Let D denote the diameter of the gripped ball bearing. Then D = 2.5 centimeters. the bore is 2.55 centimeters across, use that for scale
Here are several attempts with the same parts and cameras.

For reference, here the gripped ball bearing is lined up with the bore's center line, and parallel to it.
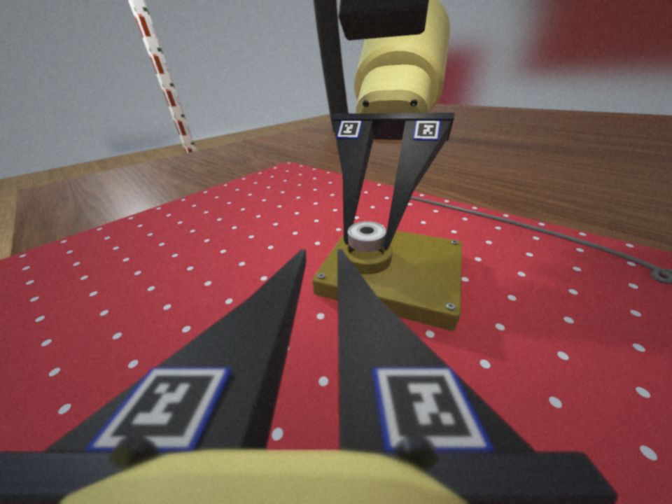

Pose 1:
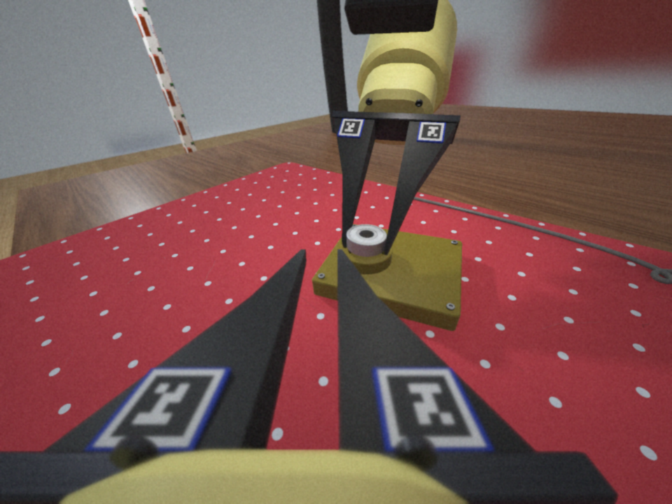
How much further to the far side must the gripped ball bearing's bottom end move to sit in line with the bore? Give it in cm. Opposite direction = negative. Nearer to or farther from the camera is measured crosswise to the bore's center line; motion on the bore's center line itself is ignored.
0.78
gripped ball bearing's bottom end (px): (365, 245)
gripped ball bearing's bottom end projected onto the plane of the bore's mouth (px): (365, 254)
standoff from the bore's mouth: 0.78 cm

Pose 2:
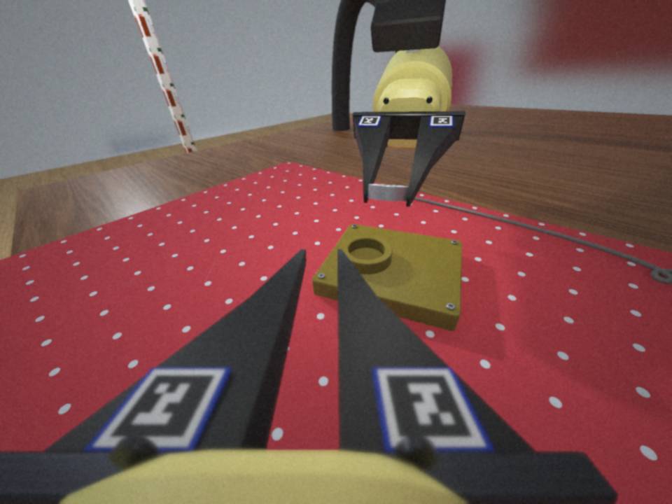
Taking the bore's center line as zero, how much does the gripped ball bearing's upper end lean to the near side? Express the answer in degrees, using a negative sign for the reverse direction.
-20
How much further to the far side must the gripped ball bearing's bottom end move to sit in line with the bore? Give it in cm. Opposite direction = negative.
-1.09
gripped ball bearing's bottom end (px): (386, 199)
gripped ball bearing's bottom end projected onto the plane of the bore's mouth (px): (383, 240)
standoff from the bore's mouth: 3.17 cm

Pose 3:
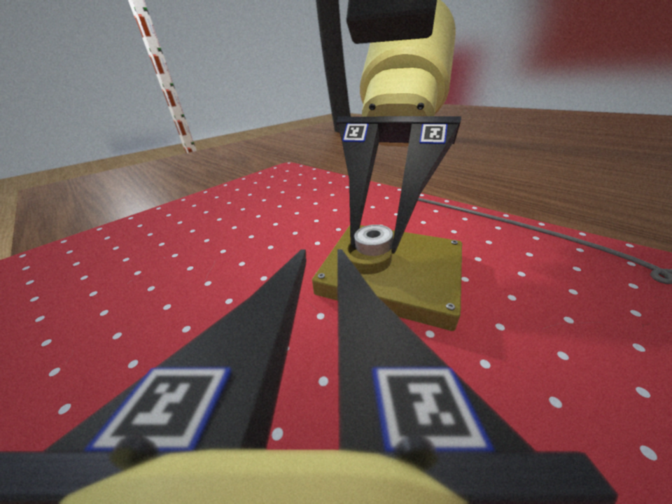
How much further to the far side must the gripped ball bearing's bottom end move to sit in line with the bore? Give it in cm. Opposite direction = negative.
0.08
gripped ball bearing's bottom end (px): (374, 244)
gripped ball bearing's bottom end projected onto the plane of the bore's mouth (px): (373, 249)
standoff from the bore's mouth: 0.37 cm

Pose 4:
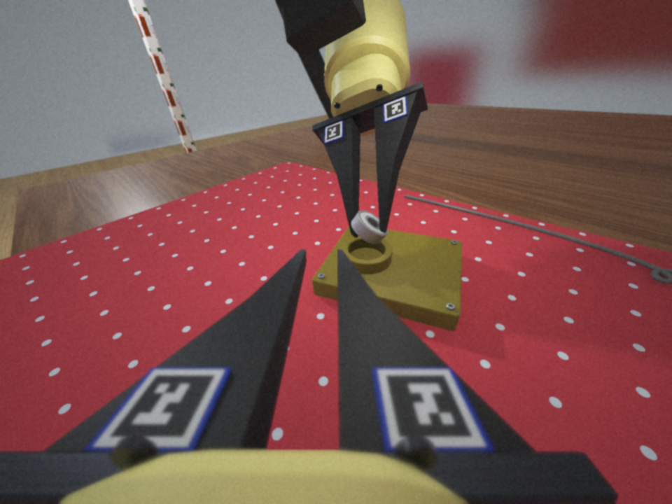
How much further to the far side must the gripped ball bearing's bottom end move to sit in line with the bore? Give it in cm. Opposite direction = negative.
-0.99
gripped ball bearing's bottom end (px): (366, 231)
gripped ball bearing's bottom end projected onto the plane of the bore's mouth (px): (365, 240)
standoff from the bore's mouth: 0.75 cm

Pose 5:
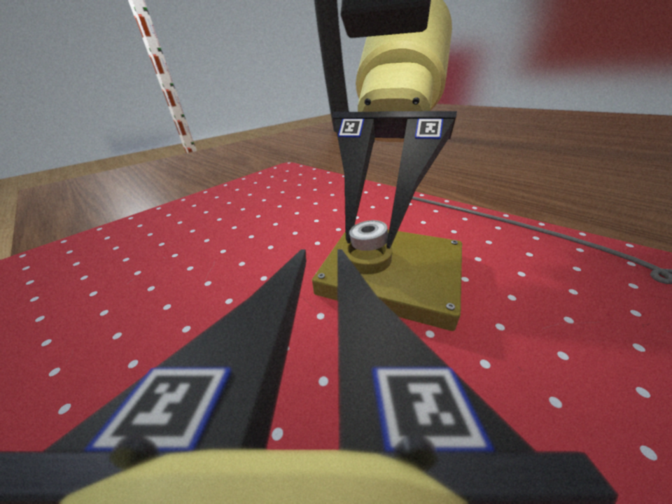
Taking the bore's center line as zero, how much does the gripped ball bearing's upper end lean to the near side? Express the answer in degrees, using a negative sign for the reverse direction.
-2
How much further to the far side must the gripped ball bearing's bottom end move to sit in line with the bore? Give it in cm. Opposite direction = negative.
-0.04
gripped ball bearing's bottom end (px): (369, 240)
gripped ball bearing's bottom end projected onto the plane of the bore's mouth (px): (369, 248)
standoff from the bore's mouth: 0.64 cm

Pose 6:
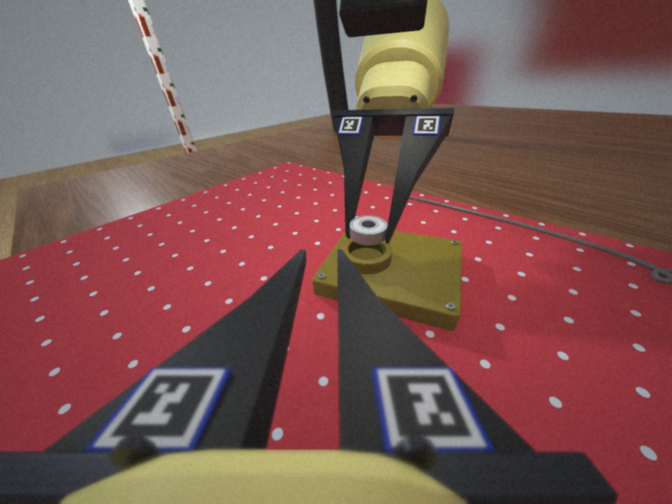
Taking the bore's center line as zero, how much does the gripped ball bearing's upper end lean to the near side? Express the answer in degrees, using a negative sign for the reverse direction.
0
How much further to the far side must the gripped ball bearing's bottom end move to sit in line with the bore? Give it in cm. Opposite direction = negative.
-0.45
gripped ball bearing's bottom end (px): (368, 235)
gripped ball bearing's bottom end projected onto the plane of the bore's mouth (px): (367, 244)
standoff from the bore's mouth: 0.79 cm

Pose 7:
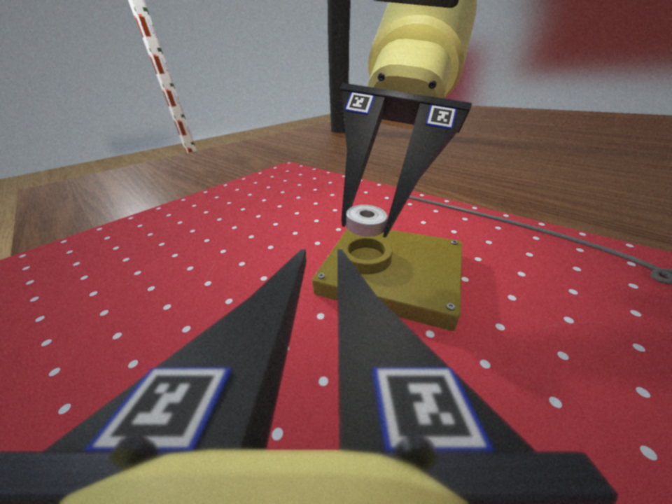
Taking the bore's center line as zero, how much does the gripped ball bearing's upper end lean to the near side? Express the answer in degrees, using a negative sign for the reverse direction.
1
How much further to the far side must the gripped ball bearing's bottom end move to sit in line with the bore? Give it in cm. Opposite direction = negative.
0.34
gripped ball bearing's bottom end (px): (365, 225)
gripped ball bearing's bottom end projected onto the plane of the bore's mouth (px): (364, 251)
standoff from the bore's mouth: 1.97 cm
